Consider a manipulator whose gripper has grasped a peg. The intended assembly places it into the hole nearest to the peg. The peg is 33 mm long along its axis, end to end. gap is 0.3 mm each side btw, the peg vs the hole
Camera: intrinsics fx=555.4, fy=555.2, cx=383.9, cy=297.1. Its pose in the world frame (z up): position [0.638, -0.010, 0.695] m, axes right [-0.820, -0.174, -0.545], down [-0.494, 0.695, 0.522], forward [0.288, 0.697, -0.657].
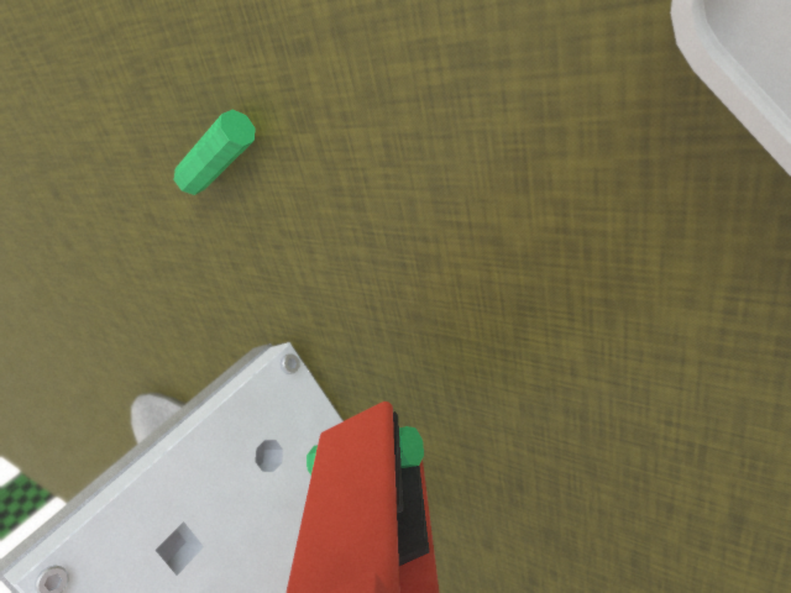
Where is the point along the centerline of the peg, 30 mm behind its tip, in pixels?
(403, 447)
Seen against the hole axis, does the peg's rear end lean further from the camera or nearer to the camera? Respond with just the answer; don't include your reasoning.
further
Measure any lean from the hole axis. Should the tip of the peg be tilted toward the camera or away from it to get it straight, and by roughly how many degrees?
Away from the camera, 11°
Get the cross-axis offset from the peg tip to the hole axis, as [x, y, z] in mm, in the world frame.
[1.0, -0.8, -1.7]
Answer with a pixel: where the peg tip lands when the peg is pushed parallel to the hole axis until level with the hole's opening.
(268, 462)
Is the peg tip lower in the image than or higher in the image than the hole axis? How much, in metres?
lower, 0.0021 m
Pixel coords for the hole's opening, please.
(269, 455)
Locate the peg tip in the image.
(318, 463)
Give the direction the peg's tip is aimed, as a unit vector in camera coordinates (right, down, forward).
[-0.79, 0.29, 0.54]
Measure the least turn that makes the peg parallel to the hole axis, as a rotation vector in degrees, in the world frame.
[-10, 9, 2]
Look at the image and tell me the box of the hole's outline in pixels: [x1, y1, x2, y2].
[255, 439, 283, 471]
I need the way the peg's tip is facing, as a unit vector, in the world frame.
[0.66, 0.72, 0.23]
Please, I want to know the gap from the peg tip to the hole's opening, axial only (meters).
0.0278 m
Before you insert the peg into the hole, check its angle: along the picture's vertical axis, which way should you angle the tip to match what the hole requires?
Up
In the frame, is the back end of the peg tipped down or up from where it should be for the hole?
up
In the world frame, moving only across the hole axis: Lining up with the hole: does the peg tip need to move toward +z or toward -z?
-z
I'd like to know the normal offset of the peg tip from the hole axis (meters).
0.0021 m
